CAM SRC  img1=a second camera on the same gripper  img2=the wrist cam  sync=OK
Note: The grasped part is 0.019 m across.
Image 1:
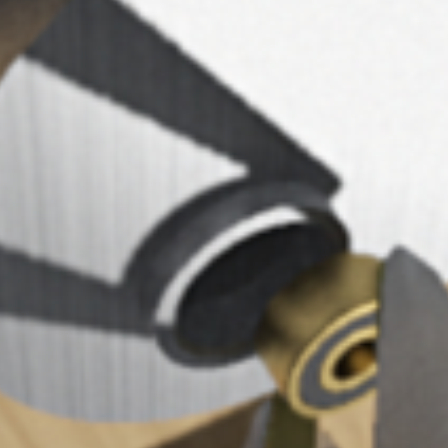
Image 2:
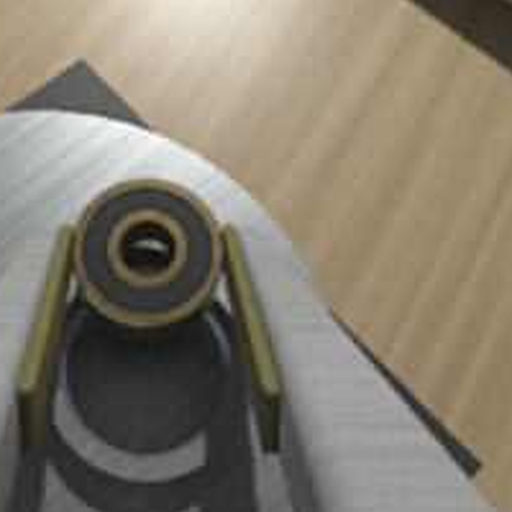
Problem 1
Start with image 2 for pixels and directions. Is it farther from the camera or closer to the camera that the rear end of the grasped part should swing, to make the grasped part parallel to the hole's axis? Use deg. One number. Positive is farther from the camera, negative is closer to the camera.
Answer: +1
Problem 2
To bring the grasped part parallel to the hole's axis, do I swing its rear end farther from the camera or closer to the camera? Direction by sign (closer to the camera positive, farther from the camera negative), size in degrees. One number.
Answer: -1
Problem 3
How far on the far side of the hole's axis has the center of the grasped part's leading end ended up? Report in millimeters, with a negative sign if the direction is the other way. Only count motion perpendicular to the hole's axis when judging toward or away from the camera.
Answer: +12
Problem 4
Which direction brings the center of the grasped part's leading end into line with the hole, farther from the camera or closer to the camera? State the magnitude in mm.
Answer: 12 mm closer
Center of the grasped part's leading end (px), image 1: (323, 311)
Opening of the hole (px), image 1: (256, 290)
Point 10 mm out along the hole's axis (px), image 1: (298, 355)
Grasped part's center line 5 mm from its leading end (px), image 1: (344, 341)
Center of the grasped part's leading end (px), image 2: (147, 267)
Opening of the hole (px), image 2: (145, 366)
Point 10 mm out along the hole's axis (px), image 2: (148, 346)
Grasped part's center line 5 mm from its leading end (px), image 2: (147, 255)
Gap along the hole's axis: 1 mm
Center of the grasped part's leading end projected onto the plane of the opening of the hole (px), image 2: (147, 269)
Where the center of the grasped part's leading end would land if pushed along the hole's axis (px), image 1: (321, 308)
